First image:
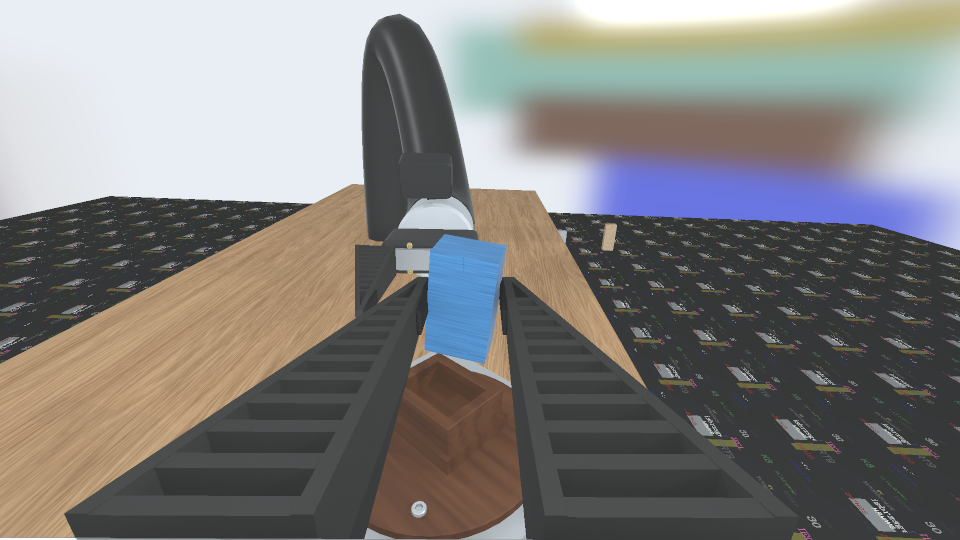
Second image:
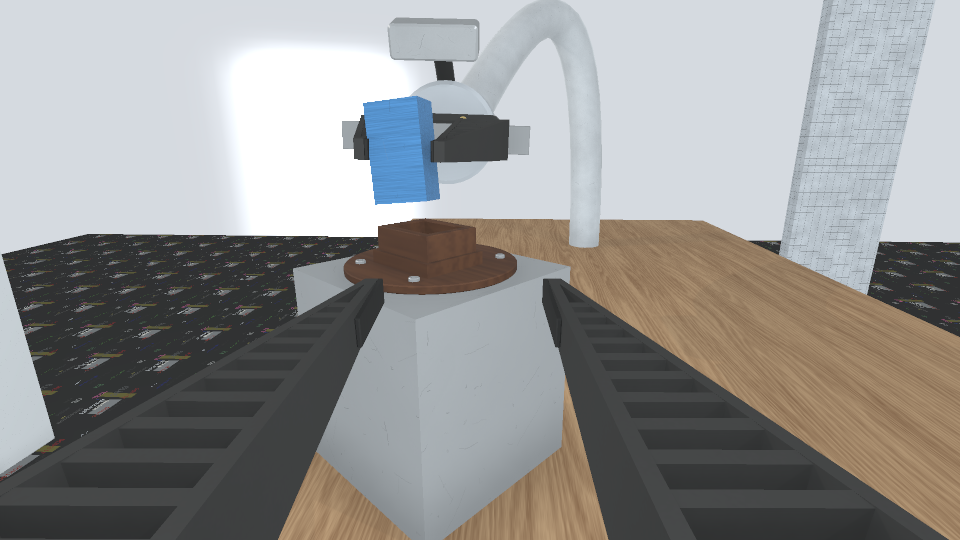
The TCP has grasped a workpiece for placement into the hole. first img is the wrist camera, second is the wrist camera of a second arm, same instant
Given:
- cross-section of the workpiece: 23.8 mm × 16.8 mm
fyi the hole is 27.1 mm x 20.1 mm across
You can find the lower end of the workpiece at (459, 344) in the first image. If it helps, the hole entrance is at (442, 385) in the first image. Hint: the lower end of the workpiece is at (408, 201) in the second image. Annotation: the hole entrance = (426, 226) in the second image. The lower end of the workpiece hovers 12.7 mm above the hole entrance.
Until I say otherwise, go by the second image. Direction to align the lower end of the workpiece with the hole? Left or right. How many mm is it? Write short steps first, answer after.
Tip at (408, 201), hole at (426, 226)
Gap along the axis ≈ 12.7 mm
Pushed straight in, it lands at (409, 230)
Its miss has a component of 16.7 px left
Scale that way ≈ 2.22 px/mm
Offset = 16.7 / 2.22 = 7.5 mm
Answer: 7.5 mm right
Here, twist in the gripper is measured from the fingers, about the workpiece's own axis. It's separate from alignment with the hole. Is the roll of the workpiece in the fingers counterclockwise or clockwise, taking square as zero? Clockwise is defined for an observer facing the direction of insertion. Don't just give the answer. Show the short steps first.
Across its tip, its midline runs from (383, 203) to (433, 200)
Square in the fingers, that would run from (381, 203) to (435, 199)
So it's rolled about 12° clockwise
Answer: clockwise
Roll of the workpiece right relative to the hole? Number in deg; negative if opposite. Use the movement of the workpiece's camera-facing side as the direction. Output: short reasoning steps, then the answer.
Across its tip, its midline runs from (383, 203) to (433, 200)
Matched to the hole, that would run from (392, 202) to (425, 201)
So it's rolled about 30° right
Answer: 30
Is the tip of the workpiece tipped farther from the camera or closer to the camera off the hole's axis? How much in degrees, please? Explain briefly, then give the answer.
If it were straight, the workpiece would be seen about 82° from end-on
It's seen about 88° from end-on
Its tail end leans 88 - 82 = 6° farther from the camera, so its tip points closer to the camera
Answer: 6 degrees closer
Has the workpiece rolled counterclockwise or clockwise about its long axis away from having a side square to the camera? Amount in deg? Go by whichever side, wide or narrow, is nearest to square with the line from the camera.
23 degrees clockwise
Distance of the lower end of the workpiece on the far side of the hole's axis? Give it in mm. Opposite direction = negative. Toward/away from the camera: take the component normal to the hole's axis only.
-8.5
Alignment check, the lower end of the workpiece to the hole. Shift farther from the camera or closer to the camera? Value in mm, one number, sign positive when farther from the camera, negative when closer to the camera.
8.5
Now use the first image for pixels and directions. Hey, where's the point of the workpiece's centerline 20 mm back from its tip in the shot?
(464, 301)
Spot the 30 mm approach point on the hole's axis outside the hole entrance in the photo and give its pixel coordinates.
(442, 316)
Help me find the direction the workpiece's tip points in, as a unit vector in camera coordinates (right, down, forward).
[-0.11, 0.89, 0.45]
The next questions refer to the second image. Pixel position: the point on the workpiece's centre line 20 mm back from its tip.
(403, 155)
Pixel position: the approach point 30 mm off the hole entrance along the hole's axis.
(423, 160)
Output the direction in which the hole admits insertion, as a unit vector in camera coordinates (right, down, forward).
[0.00, 0.96, 0.28]
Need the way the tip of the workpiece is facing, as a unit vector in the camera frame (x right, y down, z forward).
[0.08, 0.98, 0.18]
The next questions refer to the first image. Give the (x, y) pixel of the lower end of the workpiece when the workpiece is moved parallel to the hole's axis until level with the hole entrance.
(459, 370)
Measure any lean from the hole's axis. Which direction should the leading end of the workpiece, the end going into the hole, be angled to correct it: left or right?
right
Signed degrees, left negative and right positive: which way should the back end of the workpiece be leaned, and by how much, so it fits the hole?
-4°
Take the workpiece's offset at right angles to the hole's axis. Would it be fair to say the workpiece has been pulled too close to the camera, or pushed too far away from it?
pushed
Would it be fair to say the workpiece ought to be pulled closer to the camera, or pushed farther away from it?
pulled
